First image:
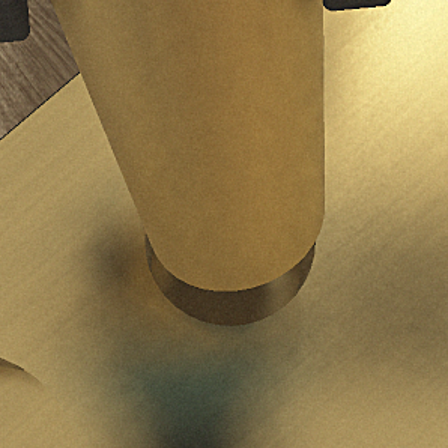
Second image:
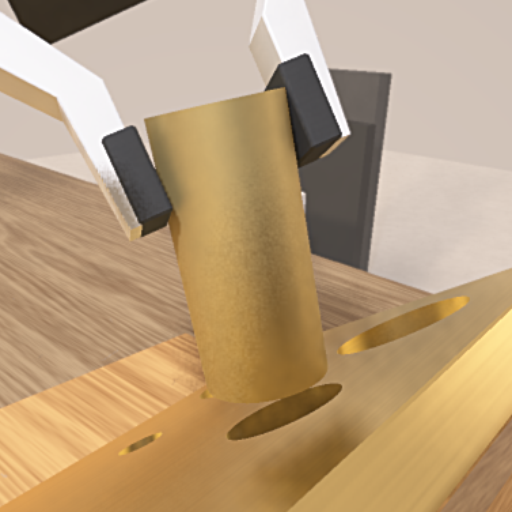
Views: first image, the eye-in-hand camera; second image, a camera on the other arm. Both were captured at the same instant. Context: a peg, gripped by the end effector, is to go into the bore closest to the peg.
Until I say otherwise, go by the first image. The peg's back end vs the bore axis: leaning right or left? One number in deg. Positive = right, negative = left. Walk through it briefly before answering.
Tip at x=234, y=213
30 mm back along its center line: x=200, y=45
If it were straight, that would be at x=250, y=111
The difference has a component of 61.5 px left
At about 8.96 px/mm, that's 61.5 / 8.96 = 6.9 mm
Its back end leans asin(6.9 / 30) = 13° that way, so its tip points right
So: -13
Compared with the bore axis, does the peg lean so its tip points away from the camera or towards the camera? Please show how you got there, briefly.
Tip at x=234, y=213
30 mm back along its center line: x=200, y=45
If it were straight, that would be at x=250, y=111
The difference has a component of 68.0 px away from the camera
At about 8.87 px/mm, that's 68.0 / 8.87 = 7.7 mm
Its back end leans asin(7.7 / 30) = 15° that way, so its tip points towards the camera
So: towards
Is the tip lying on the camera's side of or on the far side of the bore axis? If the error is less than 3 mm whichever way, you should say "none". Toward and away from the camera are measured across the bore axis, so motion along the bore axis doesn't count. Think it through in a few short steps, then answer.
The first image: tip at x=234, y=213, bore at x=230, y=240
The second image: tip at x=266, y=374, bore at x=283, y=410
Let g be the gap along the axis, d the offset away from the first image's camera, and s the offset to the right in the first image
s ≈ 0.0 mm
In the first image it looks 4.1 mm out along the axis: 0.32 g + 0.95 d = 4.1
In the second image it looks 8.9 mm out along the axis: 0.98 g - 0.2 d + 0.01 s = 8.9
Solving: g = 9.3 mm, d = 1.2 mm
So: none
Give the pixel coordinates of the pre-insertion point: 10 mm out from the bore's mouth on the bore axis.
x=233, y=219
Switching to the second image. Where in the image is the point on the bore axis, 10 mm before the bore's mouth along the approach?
x=265, y=370
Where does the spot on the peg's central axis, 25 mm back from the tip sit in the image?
x=245, y=266
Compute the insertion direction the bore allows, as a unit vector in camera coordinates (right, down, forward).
[0.42, 0.90, 0.10]
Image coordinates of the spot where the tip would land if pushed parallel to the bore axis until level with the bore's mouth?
x=283, y=411
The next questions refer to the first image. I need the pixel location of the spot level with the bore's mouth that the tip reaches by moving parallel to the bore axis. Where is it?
x=231, y=233
